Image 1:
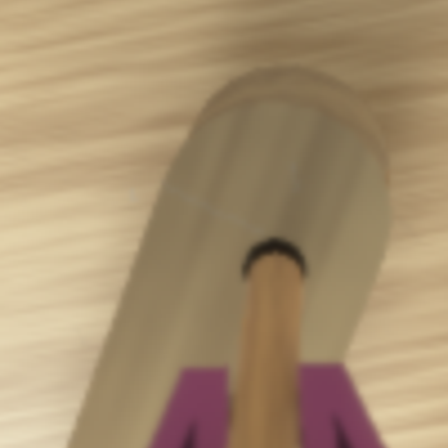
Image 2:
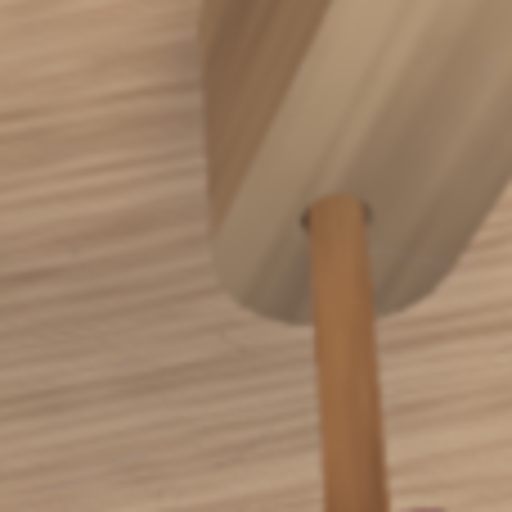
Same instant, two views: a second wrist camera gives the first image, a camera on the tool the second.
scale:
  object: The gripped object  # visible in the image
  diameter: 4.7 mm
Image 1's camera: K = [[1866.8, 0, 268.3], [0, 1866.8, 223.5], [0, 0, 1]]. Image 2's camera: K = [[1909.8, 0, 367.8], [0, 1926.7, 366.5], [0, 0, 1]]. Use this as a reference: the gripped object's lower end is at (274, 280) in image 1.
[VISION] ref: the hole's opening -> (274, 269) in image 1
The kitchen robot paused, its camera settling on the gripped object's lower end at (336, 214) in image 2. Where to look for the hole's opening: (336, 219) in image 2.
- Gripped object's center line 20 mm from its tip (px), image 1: (269, 351)
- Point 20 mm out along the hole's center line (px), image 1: (262, 330)
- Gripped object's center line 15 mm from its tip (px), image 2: (347, 369)
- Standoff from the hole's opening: 0 mm
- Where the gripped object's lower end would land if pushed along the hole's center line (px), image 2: (336, 211)
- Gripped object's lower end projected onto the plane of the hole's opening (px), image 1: (274, 279)

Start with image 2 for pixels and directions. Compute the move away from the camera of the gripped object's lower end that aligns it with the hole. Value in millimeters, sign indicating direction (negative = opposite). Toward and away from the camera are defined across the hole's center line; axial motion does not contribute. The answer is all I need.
1

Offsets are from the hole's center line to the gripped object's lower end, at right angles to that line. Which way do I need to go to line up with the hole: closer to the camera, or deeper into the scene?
Deeper into the scene.

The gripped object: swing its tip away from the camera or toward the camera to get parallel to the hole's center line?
Toward

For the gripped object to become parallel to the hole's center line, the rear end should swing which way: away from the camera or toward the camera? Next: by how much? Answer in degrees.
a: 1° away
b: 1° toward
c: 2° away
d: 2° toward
c

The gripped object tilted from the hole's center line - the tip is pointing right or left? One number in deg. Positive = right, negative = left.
1

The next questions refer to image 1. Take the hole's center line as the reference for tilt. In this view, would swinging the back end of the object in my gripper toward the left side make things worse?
No

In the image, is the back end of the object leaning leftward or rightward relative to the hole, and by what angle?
Rightward, 2°
